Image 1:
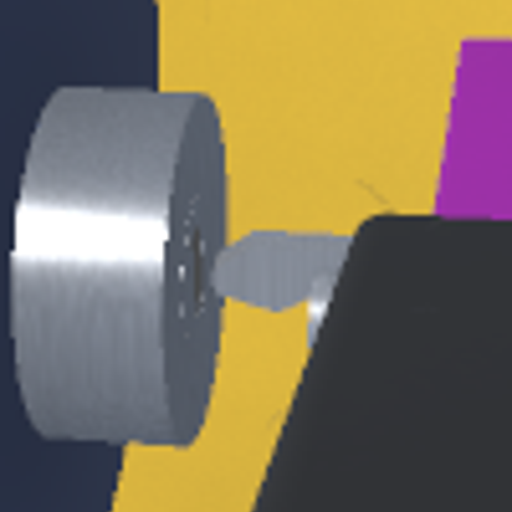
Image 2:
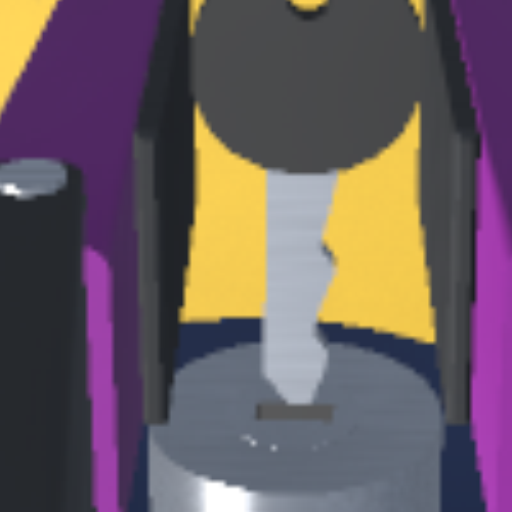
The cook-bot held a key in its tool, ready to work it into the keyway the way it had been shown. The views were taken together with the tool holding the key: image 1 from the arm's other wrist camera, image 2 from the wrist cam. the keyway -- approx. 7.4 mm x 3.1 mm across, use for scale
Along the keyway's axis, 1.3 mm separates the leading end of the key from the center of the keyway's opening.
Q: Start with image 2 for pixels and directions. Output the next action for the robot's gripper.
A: Turn the key 4 degrees clockwise, as seen from its back end. Move the key 1 mm toward the camera. Then slide it straight in.
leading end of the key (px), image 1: (215, 272)
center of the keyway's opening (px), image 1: (197, 270)
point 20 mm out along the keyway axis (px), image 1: (450, 284)
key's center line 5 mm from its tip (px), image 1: (278, 276)
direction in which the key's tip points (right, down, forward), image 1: [-1.00, -0.05, -0.06]
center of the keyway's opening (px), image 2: (294, 411)
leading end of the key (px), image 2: (299, 396)
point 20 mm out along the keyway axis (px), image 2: (294, 220)
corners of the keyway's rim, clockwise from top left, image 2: (257, 402), (334, 404), (332, 421), (254, 419)
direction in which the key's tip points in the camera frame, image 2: [-0.02, 0.95, 0.32]
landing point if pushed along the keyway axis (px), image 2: (299, 409)
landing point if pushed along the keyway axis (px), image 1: (199, 271)

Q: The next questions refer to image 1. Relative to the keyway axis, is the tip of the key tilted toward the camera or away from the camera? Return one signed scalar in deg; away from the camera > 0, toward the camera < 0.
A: -2
